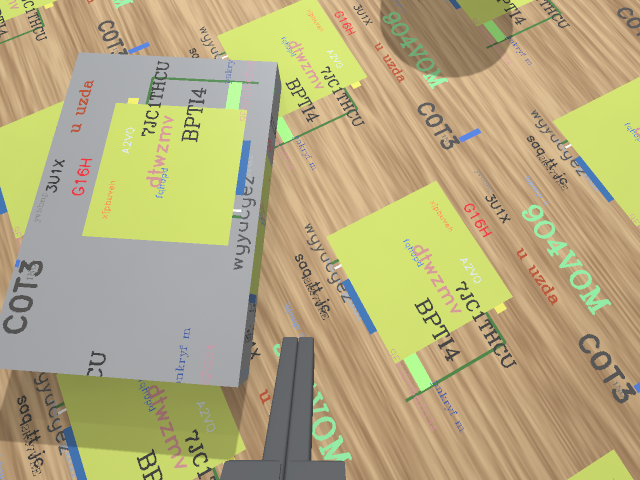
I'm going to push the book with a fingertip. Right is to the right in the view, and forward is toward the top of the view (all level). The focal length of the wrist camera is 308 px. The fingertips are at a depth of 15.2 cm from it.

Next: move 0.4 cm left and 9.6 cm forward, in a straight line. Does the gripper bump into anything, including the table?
No

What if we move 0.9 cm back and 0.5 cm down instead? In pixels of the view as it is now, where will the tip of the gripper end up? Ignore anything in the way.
[299, 366]

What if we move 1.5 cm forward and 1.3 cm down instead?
[300, 316]

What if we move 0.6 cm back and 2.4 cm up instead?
[294, 369]
